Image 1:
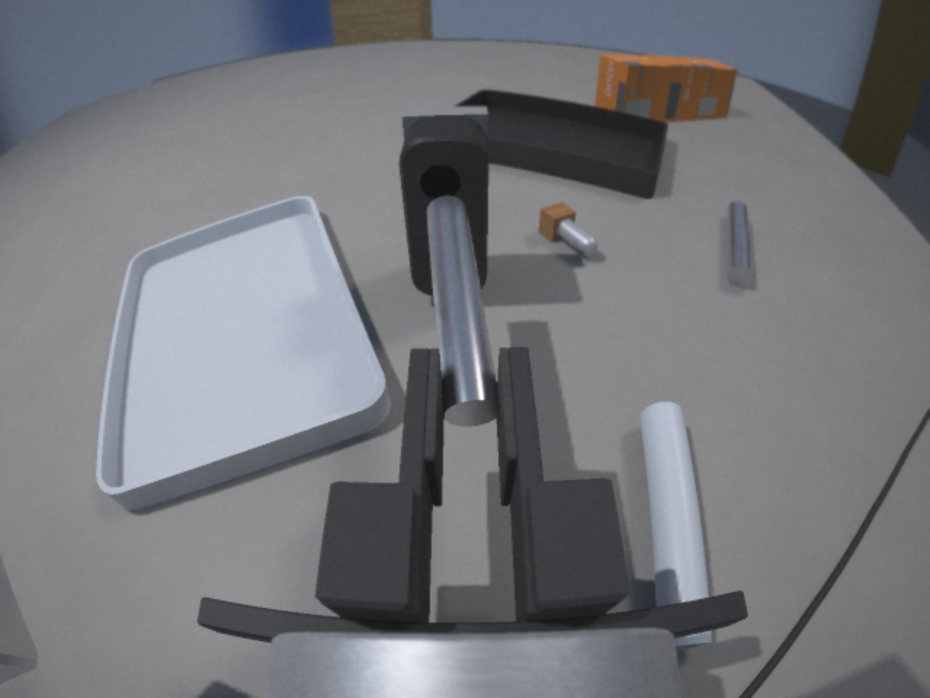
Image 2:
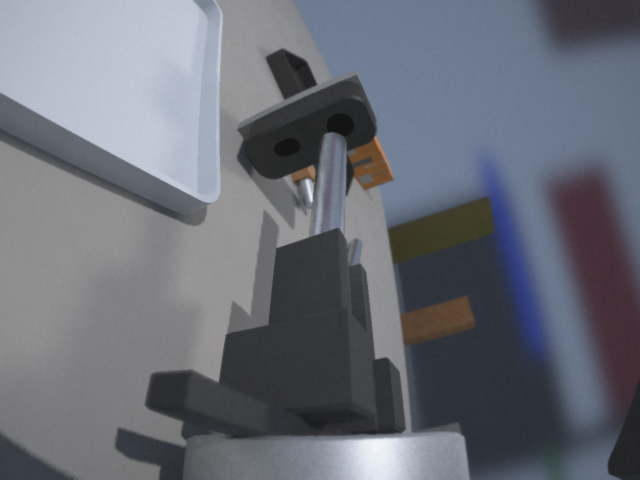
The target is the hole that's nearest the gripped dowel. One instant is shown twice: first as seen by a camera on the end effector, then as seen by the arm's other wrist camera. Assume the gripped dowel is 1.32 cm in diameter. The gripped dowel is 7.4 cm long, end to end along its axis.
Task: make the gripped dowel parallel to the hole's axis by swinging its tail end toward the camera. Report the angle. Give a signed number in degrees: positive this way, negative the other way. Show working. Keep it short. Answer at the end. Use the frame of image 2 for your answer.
If it were straight, the gripped dowel would be seen about 30° from end-on
It's seen about 39° from end-on
Its tail end leans 39 - 30 = 9° away from the camera, so its tip points toward the camera
So: 9

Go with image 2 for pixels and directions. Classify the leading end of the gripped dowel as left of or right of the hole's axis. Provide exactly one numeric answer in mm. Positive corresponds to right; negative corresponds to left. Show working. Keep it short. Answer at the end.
Tip at (332, 143), hole at (340, 125)
Gap along the axis ≈ 10.5 mm
Pushed straight in, it lands at (331, 133)
Its miss has a component of 9.1 px left
Scale that way ≈ 2.01 px/mm
Offset = 9.1 / 2.01 = 4.5 mm
So: -4.5

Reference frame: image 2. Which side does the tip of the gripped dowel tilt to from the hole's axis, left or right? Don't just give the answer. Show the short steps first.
Tip at (332, 143)
30 mm back along its center line: (329, 188)
If it were straight, that would be at (335, 181)
The difference has a component of 6.4 px left
At about 2.46 px/mm, that's 6.4 / 2.46 = 2.6 mm
Its tail end leans asin(2.6 / 30) = 5° that way, so its tip points right
So: Right

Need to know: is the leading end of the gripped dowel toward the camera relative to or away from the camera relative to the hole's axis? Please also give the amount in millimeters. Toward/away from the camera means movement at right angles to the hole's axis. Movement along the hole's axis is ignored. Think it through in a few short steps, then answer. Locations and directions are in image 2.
Image 2: tip at (332, 143), hole at (340, 125)
Image 1: tip at (446, 211), hole at (440, 182)
Let g be the gap along the axis, d the offset away from image 2's camera, and s the offset to the right in image 2
s ≈ -4.5 mm
In image 2 it looks 8.1 mm out along the axis: 0.46 g + 0.89 d + 0.03 s = 8.1
In image 1 it looks 2.8 mm across the axis (right is positive): 0.98 d + 0.21 s = 2.8
Solving: g = 10.5 mm, d = 3.8 mm
So: Away, 3.8 mm

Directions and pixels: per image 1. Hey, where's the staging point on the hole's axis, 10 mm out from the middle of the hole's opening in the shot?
(439, 196)

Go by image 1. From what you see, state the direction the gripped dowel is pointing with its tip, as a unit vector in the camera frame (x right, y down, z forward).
[-0.11, -0.81, 0.57]

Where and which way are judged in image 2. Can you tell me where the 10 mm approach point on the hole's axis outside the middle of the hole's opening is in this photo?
(341, 135)

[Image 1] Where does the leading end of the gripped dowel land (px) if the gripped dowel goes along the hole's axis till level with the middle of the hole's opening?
(447, 196)

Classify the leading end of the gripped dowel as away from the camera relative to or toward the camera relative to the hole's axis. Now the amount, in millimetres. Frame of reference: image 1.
Away, 5.3 mm

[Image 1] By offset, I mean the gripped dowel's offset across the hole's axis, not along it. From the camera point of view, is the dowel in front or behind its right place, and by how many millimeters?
Behind, 5.3 mm
